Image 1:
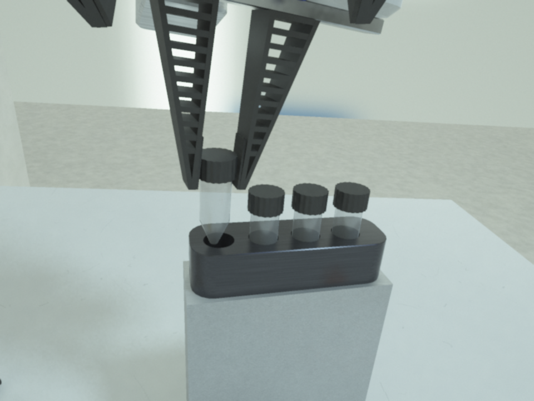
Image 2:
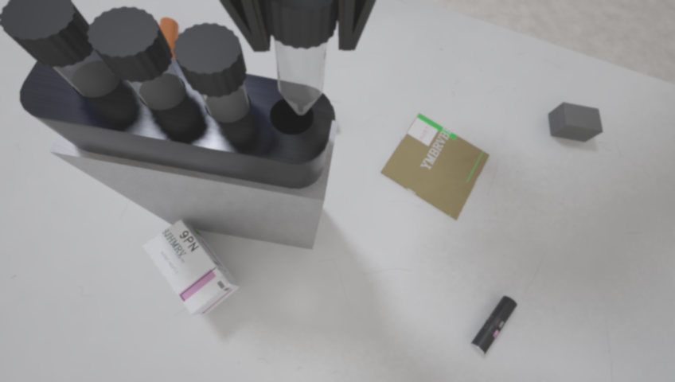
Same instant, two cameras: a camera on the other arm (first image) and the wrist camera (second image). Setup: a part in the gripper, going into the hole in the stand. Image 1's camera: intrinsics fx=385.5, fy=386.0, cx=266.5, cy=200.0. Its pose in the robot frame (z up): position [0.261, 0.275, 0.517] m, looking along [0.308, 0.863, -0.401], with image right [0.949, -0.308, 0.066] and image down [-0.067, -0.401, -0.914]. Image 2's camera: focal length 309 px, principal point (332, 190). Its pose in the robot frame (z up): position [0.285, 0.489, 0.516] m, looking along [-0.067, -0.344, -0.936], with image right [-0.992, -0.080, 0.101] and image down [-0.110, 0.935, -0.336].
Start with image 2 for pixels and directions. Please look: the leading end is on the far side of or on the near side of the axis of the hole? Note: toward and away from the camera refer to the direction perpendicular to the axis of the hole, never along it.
Far side
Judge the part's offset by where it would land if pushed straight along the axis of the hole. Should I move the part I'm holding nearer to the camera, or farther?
I should move it nearer.
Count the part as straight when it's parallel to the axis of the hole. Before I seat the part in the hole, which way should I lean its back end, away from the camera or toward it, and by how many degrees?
Toward the camera, by 3.3 degrees.
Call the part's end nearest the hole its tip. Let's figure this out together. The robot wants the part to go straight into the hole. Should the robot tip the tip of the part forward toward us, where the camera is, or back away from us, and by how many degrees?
Back away from us, 3.3 degrees.
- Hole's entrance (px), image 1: (218, 239)
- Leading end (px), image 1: (213, 242)
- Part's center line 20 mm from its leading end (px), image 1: (215, 203)
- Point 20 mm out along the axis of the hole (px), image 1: (219, 201)
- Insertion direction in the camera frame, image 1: [-0.07, 0.91, 0.40]
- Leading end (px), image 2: (300, 111)
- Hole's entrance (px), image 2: (291, 115)
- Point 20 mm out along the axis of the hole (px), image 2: (290, 74)
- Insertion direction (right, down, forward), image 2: [-0.10, 0.34, 0.94]
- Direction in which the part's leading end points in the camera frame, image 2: [-0.10, 0.39, 0.92]
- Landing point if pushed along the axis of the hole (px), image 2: (300, 111)
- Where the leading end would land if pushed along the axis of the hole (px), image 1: (213, 242)
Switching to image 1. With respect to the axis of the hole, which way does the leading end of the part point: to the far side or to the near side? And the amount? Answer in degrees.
3.0° to the far side
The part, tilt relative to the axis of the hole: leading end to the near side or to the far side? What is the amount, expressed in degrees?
3.0° to the far side
